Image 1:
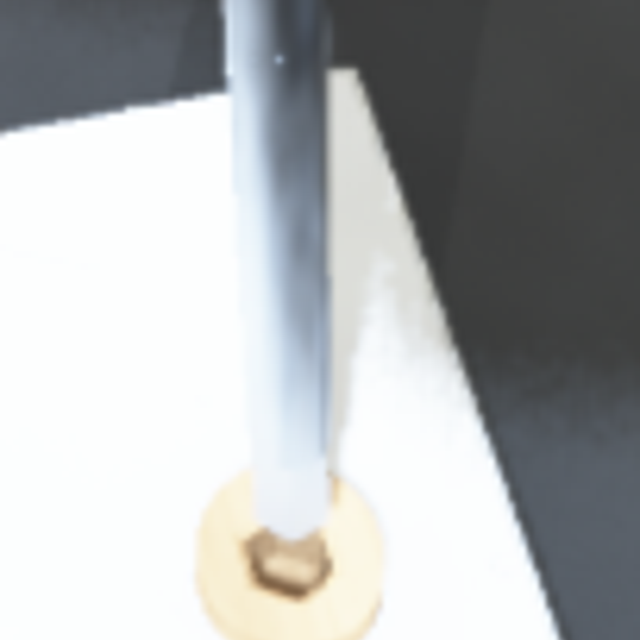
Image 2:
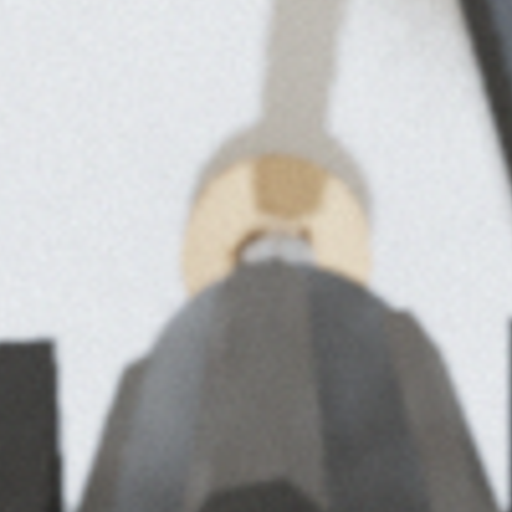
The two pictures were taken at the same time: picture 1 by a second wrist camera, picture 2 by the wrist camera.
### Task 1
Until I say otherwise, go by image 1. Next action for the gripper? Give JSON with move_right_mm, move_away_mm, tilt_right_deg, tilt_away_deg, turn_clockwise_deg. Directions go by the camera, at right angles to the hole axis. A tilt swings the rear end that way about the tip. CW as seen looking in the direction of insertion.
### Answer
{"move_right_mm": 0.0, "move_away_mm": -0.1, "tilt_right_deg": 2, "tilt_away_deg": 0, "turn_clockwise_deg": -14}

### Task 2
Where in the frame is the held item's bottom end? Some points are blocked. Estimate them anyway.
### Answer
[291, 504]

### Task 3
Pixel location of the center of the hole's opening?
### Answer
[289, 551]

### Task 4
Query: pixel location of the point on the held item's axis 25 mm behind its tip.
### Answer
[285, 306]

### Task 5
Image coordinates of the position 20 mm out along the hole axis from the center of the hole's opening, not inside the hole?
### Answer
[296, 404]

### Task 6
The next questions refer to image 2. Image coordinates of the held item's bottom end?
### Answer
[280, 271]

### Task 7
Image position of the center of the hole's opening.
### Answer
[277, 262]

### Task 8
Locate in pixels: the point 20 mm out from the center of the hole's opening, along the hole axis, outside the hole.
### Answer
[289, 293]

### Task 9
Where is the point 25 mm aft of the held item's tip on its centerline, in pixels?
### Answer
[281, 313]

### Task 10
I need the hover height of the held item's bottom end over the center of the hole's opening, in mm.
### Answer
6.7

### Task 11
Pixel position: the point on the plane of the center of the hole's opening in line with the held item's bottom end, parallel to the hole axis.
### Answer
[276, 261]

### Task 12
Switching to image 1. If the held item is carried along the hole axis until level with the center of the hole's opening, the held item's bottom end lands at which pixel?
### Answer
[289, 551]
